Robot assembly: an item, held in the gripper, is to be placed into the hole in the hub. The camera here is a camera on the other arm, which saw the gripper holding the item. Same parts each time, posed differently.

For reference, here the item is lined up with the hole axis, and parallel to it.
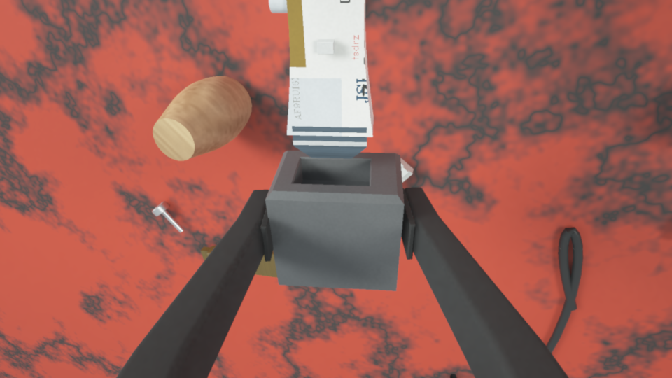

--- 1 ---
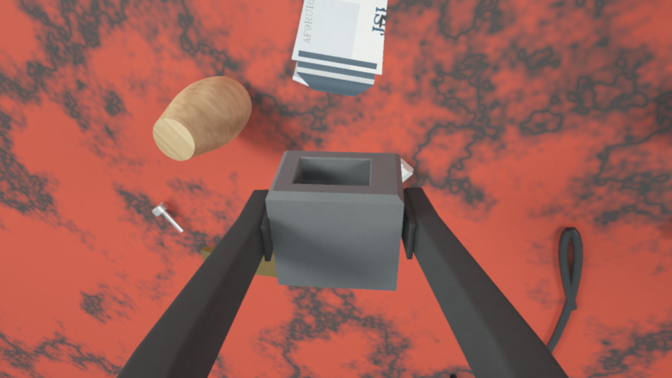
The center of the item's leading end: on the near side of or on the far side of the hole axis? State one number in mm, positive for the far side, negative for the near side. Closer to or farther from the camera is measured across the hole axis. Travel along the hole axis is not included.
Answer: 6.2
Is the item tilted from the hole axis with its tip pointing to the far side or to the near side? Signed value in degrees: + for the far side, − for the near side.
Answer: 3
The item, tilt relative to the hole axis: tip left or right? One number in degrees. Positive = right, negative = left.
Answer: -9
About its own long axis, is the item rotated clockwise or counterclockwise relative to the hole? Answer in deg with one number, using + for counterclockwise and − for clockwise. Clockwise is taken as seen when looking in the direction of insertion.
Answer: 0
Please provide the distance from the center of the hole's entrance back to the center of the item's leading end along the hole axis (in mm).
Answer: 27.7 mm

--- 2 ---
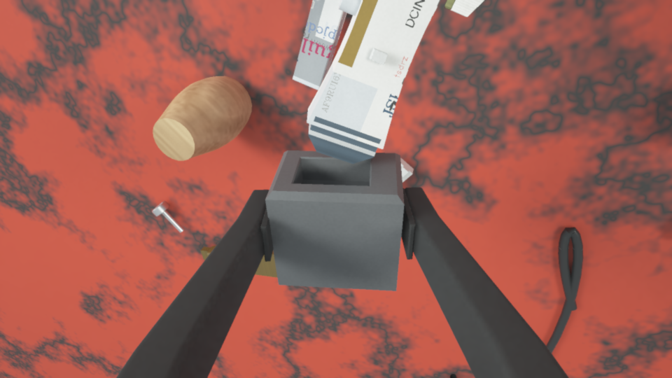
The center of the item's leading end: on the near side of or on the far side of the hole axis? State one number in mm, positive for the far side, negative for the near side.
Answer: 5.1
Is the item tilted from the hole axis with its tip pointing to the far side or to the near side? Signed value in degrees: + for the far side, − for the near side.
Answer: -6
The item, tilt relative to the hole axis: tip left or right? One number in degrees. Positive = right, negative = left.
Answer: -22
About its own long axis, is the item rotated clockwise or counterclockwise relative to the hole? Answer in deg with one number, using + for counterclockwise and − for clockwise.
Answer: 6
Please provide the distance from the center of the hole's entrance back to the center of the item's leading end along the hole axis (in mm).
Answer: 4.1 mm

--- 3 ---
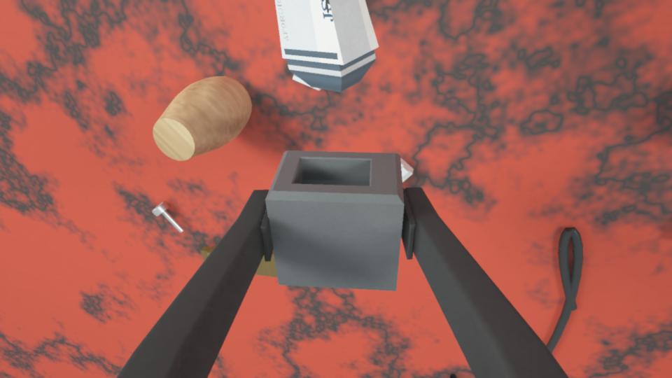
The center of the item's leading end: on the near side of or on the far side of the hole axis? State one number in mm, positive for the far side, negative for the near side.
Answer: 1.4
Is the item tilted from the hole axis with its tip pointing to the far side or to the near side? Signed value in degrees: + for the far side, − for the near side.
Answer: -1
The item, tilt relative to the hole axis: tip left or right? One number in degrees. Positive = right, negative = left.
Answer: 10
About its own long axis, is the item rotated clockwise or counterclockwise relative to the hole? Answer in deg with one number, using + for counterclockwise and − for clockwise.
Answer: -40
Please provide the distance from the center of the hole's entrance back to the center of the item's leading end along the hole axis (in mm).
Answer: 30.7 mm

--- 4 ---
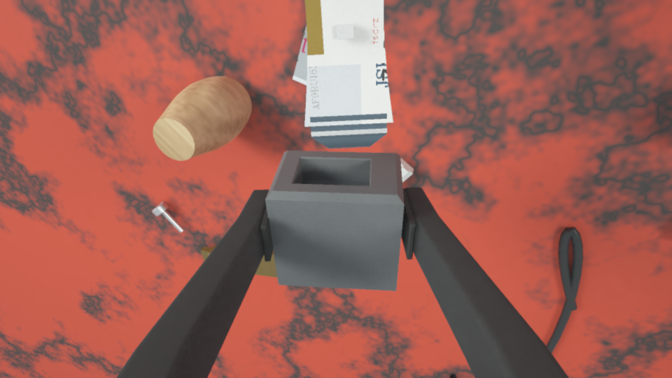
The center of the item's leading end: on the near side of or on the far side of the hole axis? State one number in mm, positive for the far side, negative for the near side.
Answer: -0.6
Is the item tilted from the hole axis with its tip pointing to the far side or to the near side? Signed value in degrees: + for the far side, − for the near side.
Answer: 0
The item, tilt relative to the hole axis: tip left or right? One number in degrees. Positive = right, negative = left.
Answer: 1
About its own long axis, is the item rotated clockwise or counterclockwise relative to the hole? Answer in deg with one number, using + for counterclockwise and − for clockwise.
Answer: 6
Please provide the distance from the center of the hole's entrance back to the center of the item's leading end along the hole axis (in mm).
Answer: 11.6 mm

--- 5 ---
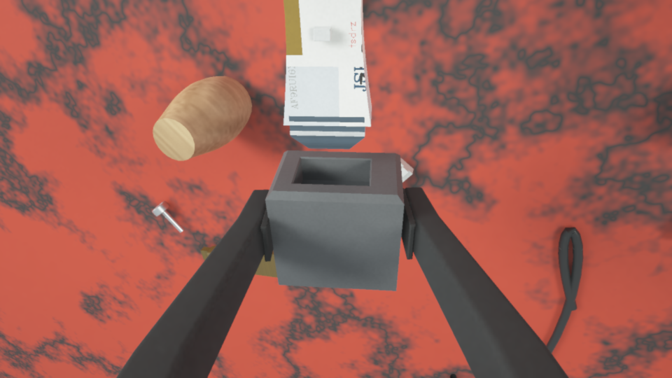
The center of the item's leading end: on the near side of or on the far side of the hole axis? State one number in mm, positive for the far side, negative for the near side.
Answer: 0.1
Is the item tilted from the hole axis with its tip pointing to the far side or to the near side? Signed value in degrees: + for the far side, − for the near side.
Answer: 0
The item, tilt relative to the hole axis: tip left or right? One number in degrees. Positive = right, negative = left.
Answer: 0
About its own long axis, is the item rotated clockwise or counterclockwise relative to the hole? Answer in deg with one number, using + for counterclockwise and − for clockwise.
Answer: 0
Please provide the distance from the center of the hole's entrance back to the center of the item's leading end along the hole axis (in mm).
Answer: 10.9 mm

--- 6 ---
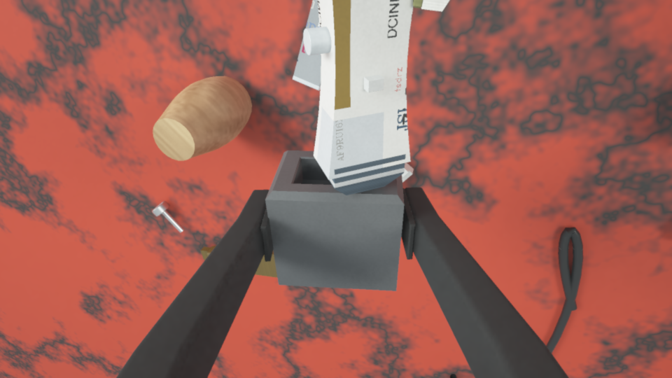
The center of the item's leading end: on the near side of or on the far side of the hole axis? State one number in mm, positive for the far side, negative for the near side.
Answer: -9.7
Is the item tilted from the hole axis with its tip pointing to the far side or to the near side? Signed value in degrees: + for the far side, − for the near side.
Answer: 1
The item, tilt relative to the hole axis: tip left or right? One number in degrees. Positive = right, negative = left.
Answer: 0
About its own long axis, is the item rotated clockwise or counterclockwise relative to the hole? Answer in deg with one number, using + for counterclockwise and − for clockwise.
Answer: 26
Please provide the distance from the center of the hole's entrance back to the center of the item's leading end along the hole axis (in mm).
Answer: 0.7 mm

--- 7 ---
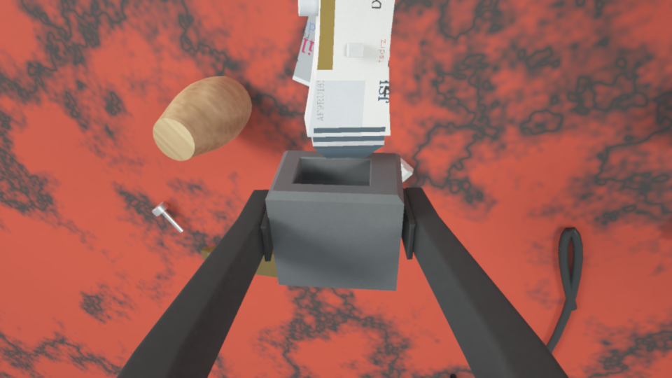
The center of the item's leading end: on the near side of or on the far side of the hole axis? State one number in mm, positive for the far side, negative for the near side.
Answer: 3.2
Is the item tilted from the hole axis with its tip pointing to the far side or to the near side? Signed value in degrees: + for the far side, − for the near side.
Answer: -1
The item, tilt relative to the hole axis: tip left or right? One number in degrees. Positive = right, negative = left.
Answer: -4
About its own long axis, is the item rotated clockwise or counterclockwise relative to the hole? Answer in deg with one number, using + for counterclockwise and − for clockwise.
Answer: 13
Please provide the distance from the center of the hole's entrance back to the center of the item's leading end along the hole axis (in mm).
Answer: 5.5 mm
